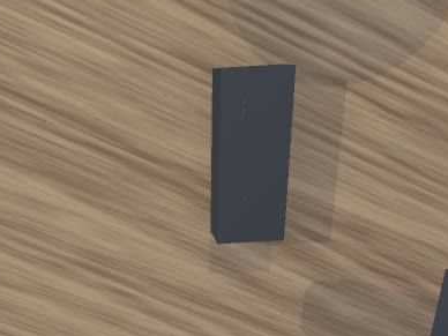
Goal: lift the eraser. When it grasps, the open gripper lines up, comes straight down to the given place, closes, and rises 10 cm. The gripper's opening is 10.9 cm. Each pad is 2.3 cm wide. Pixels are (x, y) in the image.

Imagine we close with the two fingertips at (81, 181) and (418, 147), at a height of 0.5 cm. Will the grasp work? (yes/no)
yes
